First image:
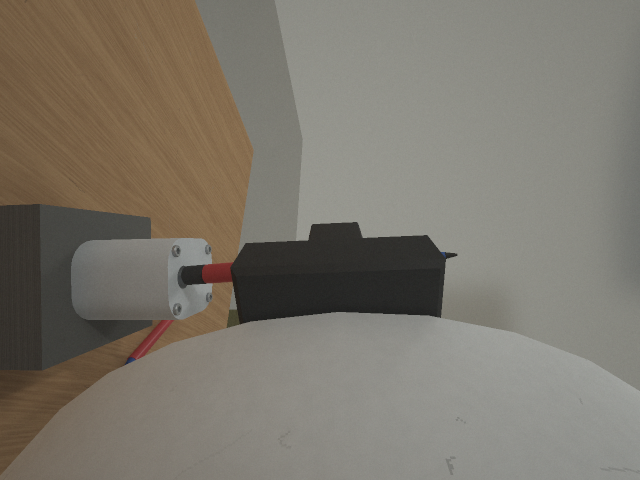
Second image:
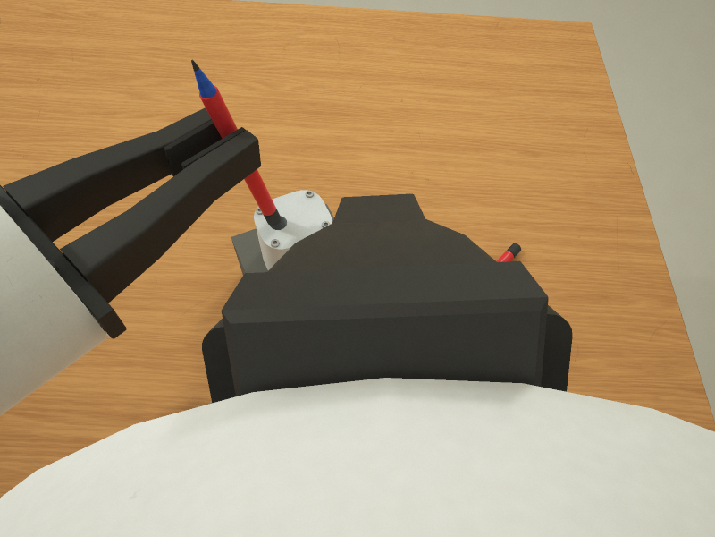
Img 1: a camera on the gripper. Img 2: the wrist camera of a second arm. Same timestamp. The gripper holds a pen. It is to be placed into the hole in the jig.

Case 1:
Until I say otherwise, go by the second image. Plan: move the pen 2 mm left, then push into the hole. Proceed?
No. That move goes the wrong way. Swing the pen's back end 11° right, pivoting on its leading end. Move the pen 2 mm right. Then guide it straight in.
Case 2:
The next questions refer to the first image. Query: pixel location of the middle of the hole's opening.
[183, 277]
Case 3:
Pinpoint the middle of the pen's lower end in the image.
[185, 275]
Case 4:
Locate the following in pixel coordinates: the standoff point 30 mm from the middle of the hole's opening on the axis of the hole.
[250, 276]
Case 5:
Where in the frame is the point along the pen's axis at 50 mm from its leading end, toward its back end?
[295, 267]
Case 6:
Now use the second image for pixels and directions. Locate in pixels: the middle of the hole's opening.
[278, 222]
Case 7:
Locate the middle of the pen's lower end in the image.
[274, 220]
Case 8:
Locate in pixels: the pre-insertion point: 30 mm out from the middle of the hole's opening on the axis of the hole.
[273, 189]
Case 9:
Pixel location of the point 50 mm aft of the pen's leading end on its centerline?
[244, 162]
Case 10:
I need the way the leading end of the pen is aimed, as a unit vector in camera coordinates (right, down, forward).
[0.15, 0.48, 0.87]
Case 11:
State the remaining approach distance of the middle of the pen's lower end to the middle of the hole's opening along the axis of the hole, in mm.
2 mm
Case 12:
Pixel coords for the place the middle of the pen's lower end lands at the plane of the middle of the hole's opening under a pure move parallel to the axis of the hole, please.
[274, 222]
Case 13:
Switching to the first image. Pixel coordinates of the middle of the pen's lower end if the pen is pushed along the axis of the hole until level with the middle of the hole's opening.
[181, 275]
